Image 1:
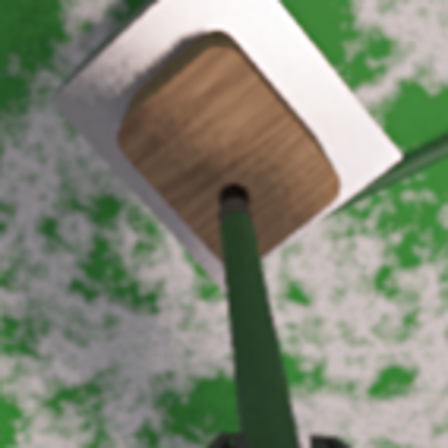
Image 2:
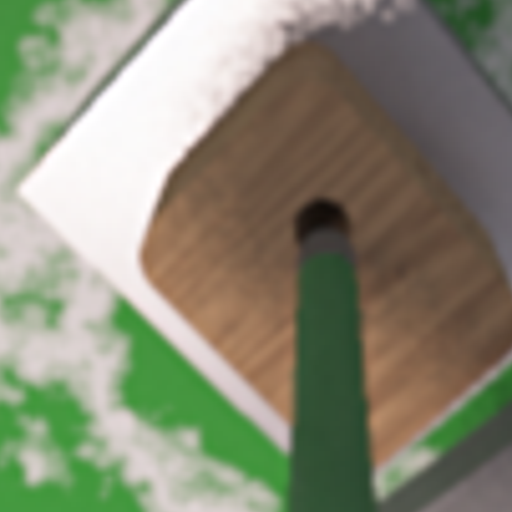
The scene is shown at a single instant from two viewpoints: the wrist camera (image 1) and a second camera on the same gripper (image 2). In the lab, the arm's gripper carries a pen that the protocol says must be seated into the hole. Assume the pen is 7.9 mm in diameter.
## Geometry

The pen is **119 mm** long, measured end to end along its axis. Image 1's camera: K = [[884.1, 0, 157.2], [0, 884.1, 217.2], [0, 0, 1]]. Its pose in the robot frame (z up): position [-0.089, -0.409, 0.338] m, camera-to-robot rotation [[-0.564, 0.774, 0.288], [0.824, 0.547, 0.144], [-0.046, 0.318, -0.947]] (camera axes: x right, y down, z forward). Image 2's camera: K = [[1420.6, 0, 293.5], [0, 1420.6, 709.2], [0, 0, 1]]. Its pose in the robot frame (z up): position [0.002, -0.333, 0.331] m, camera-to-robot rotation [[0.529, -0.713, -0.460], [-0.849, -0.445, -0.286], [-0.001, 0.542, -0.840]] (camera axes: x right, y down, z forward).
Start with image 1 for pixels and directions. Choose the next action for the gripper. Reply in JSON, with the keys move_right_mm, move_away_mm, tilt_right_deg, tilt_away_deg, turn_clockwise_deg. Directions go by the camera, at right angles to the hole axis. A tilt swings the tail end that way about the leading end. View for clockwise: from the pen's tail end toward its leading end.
{"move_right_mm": 0.3, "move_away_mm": 0.7, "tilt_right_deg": -1, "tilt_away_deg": 0, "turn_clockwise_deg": 0}
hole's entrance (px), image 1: [234, 198]
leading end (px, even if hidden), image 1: [234, 212]
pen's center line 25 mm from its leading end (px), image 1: [240, 250]
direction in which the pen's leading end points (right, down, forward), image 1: [0.03, -0.32, 0.95]
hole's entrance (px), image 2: [322, 228]
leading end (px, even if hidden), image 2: [327, 258]
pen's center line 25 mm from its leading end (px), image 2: [328, 315]
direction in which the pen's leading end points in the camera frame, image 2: [0.01, -0.54, 0.84]
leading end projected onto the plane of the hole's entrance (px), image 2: [325, 232]
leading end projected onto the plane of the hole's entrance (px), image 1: [232, 196]
